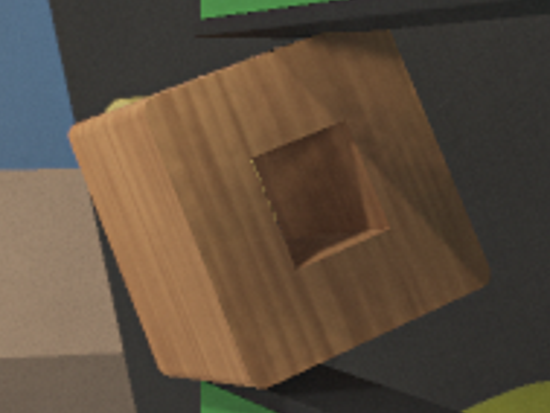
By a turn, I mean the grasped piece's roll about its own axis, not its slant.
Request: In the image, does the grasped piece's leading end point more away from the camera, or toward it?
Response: away
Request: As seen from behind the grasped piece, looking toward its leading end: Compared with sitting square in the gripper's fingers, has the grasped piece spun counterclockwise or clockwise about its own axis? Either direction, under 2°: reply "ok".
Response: counterclockwise
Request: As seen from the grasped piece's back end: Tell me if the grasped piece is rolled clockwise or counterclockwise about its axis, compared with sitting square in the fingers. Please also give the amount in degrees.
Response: counterclockwise, 19.0°
